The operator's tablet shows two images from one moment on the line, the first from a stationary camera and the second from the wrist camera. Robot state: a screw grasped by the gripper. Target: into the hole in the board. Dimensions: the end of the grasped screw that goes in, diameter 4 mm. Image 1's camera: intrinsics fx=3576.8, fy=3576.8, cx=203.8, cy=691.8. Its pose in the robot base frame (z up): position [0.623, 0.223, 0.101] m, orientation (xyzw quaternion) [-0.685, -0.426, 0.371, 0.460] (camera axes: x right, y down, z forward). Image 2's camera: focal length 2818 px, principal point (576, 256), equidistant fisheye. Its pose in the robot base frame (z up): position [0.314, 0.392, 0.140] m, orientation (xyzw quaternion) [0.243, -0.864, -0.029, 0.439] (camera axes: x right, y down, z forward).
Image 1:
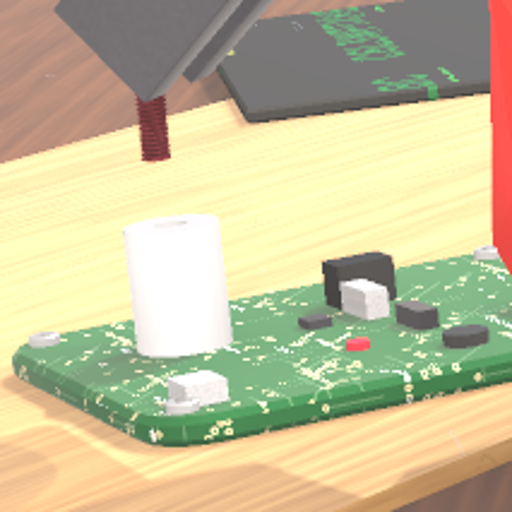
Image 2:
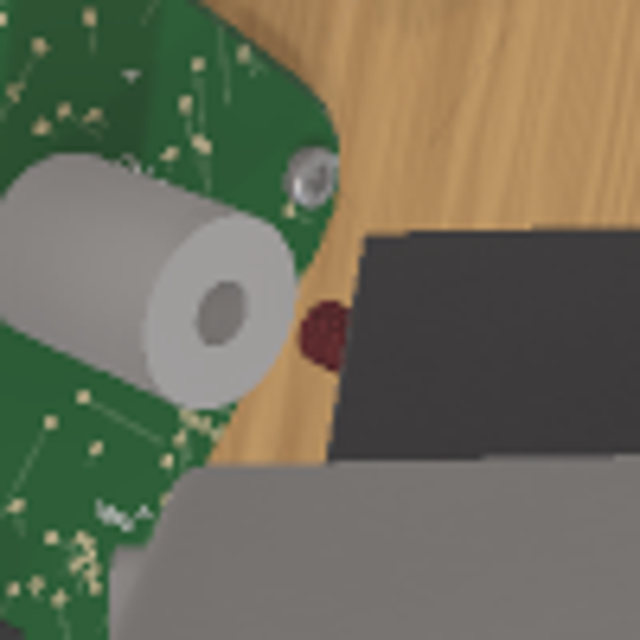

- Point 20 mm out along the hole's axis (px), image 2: (457, 411)
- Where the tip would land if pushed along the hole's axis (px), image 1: (164, 226)
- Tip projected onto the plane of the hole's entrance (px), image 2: (222, 290)
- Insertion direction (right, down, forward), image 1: [0.12, 0.95, 0.30]

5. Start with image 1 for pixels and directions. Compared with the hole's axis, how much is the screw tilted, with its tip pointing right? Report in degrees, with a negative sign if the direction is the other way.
-1.8
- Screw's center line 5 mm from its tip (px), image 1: (152, 120)
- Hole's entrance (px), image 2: (222, 313)
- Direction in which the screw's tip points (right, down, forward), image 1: [0.09, 0.94, 0.33]
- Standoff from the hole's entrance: 8.8 mm
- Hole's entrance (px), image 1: (170, 224)

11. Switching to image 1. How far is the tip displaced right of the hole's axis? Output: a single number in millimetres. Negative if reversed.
-0.8
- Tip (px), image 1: (156, 158)
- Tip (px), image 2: (321, 331)
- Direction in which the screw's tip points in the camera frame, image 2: [-0.72, -0.27, 0.64]

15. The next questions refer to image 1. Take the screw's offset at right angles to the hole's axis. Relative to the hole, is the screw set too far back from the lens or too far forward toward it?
Too far forward toward the lens, 1.3 mm.
